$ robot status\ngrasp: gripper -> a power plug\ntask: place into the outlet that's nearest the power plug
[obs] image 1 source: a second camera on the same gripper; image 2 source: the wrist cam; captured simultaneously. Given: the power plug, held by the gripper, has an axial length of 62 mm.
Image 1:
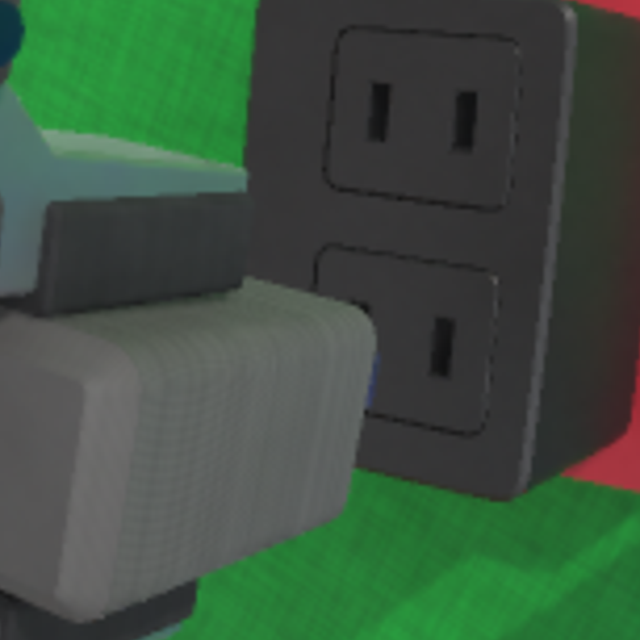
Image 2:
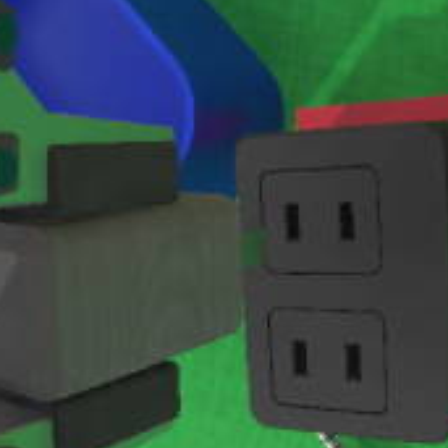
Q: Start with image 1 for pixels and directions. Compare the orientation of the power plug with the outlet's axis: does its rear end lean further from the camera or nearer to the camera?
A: Nearer
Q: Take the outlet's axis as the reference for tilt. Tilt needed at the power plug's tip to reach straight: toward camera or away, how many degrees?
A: Toward, 3°
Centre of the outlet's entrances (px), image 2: (318, 221)
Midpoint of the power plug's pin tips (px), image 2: (236, 240)
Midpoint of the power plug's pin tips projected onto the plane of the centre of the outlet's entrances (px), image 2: (302, 225)
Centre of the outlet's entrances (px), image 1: (398, 339)
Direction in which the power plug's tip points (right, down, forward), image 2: [0.61, -0.03, 0.79]
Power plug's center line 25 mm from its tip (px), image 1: (206, 390)
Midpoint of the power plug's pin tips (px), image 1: (323, 364)
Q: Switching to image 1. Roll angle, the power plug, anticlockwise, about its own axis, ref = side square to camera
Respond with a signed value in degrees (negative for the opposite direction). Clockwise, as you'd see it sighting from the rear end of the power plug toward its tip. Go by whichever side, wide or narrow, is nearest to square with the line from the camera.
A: -26
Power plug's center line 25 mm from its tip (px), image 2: (147, 263)
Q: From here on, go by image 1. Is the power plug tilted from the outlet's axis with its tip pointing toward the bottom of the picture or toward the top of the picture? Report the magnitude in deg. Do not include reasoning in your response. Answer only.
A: Down, 1 deg
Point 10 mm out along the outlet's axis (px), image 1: (361, 348)
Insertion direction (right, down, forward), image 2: [0.58, 0.00, 0.82]
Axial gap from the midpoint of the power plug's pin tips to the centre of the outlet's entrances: 25.7 mm
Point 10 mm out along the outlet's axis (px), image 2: (295, 227)
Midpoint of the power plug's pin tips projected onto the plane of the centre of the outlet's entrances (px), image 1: (424, 338)
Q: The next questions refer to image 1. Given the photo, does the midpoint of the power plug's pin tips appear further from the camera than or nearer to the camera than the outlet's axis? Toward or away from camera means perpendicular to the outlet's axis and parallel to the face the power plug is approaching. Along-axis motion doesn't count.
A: Nearer
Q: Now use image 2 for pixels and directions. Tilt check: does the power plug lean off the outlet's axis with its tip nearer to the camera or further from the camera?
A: Nearer
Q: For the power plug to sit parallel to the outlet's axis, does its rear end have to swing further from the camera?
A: No
